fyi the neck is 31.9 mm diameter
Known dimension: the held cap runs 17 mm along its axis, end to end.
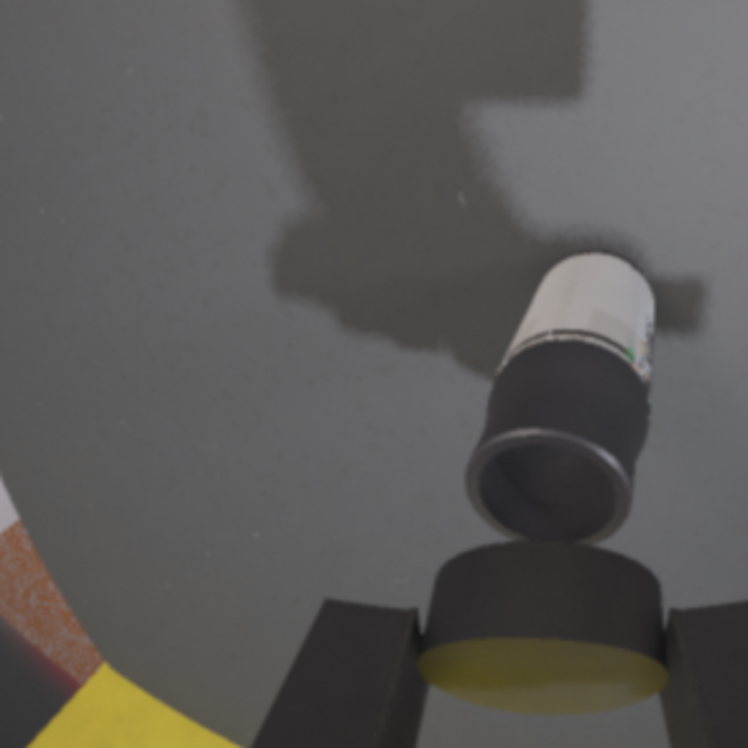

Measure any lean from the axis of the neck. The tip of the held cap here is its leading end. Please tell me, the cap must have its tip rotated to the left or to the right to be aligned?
To the right.

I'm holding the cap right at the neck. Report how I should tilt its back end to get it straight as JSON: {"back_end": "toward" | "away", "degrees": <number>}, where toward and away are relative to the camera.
{"back_end": "toward", "degrees": 8}

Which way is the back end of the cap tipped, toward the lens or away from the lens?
Away from the lens

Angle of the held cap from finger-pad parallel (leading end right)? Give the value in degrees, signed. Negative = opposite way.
3

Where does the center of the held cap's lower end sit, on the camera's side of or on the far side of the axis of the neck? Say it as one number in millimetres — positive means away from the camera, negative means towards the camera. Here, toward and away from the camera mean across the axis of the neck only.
5

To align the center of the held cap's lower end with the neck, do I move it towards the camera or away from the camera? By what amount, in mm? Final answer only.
5 mm towards
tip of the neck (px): (546, 497)
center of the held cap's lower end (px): (547, 596)
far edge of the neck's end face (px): (534, 547)
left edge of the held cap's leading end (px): (435, 580)
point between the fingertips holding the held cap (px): (543, 654)
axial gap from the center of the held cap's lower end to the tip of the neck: 19 mm
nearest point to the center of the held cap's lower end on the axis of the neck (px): (525, 571)
